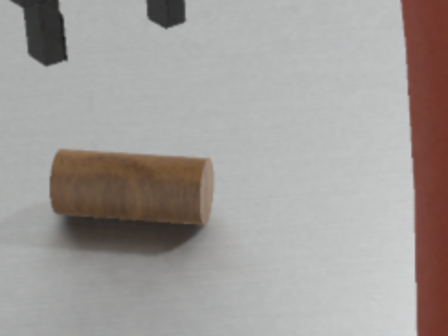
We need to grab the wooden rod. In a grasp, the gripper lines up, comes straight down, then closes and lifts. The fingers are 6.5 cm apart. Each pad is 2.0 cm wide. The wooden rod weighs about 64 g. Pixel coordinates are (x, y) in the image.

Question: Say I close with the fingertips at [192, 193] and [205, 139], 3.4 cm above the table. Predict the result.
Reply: It slips out of the fingers as they lift.
